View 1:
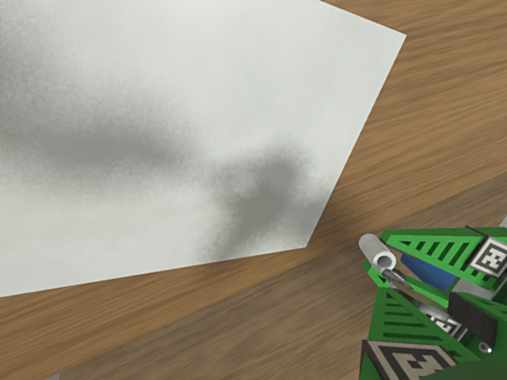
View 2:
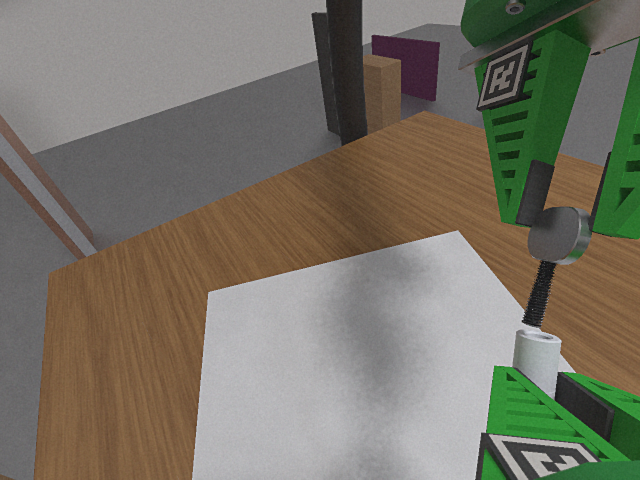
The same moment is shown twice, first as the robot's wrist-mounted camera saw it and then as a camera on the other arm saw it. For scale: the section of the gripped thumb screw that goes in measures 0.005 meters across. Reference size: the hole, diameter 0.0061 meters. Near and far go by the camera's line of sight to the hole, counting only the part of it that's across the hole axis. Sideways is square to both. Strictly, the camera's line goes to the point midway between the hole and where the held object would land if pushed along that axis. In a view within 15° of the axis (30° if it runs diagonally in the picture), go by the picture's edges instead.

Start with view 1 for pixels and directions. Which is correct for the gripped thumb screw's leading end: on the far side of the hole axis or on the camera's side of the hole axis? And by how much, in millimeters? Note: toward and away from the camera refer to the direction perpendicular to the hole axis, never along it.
Far side, 3.6 mm
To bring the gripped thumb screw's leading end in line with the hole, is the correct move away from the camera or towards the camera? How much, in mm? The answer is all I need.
Towards, 3.6 mm
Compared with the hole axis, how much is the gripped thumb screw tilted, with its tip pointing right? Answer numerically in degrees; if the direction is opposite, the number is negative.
-7
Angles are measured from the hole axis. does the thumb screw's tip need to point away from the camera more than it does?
no
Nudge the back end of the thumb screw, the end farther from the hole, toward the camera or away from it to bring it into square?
Away from it
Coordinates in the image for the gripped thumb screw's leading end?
[386, 273]
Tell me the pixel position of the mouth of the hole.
[384, 262]
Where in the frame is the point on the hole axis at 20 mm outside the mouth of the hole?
[401, 284]
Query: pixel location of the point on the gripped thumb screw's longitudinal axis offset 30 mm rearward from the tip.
[425, 306]
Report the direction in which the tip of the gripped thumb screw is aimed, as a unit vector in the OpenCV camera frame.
[0.05, -0.09, 0.99]
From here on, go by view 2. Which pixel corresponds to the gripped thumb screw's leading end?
[531, 325]
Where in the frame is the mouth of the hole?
[538, 334]
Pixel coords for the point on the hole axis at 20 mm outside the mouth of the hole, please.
[546, 264]
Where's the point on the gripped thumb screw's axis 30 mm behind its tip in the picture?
[560, 218]
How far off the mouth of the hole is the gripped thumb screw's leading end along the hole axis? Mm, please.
3.2 mm
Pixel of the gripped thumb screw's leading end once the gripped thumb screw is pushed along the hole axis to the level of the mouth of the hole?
[529, 336]
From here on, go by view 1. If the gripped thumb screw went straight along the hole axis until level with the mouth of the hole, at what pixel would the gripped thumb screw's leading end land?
[384, 270]
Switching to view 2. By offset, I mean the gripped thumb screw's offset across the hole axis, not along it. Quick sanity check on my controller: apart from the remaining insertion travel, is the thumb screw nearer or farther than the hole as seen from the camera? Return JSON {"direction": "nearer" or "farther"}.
{"direction": "nearer"}
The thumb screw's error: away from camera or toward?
Toward the camera.
